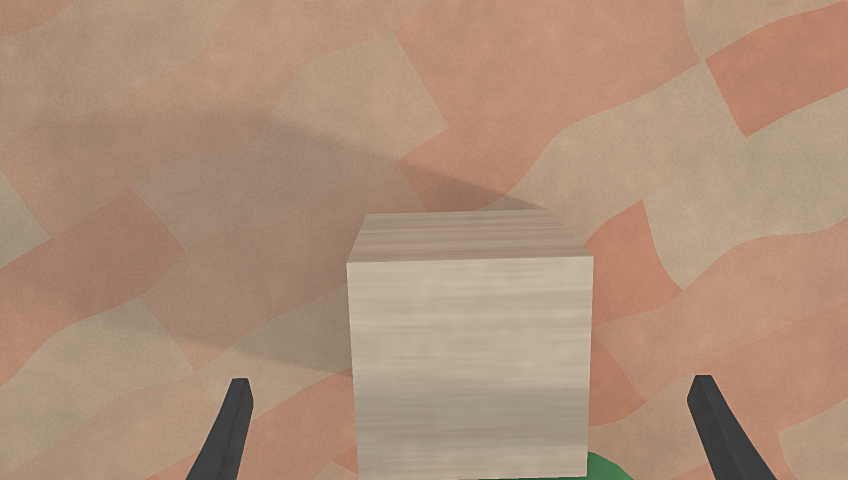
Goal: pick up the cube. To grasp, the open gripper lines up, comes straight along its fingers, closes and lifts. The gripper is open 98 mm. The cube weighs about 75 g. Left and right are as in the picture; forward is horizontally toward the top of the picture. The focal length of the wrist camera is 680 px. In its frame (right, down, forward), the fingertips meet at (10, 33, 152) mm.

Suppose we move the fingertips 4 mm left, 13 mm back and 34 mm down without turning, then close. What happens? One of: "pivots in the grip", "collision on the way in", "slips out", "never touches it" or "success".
success

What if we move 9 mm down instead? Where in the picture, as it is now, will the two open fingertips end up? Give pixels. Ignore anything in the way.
(260, 372) and (675, 369)
